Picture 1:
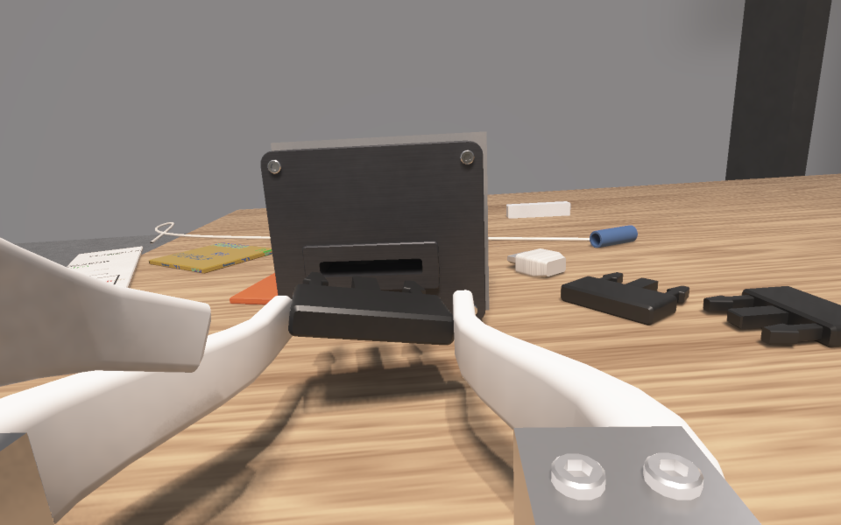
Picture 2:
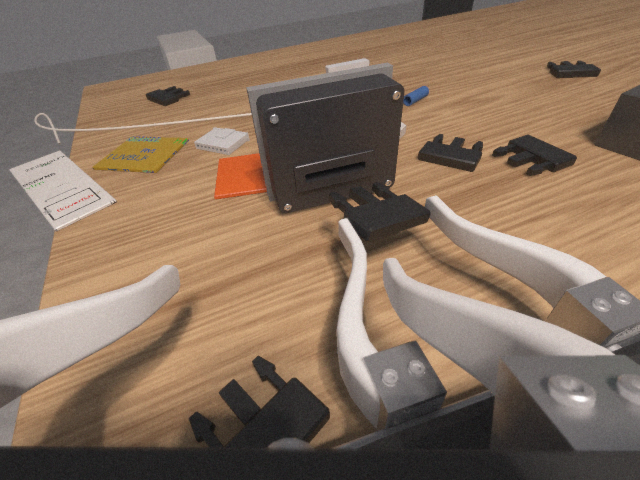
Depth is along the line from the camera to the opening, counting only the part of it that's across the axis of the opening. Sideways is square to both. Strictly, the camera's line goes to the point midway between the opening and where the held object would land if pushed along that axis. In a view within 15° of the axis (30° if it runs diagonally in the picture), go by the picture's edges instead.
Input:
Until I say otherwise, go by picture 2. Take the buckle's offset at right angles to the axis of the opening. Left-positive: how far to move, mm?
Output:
2.2 mm
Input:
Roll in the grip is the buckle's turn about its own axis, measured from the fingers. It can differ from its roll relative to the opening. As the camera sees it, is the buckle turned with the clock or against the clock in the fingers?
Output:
with
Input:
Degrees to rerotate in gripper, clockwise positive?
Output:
-12°
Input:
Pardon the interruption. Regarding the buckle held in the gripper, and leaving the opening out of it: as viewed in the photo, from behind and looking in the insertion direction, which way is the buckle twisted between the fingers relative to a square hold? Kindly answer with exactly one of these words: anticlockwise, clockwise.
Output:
clockwise
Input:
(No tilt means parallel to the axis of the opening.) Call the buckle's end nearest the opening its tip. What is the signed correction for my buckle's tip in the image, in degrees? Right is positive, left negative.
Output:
13°
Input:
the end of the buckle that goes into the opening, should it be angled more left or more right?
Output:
right
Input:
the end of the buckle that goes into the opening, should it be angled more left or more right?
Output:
right
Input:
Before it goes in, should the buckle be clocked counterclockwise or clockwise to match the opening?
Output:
counterclockwise
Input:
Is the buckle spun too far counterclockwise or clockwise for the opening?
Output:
Clockwise
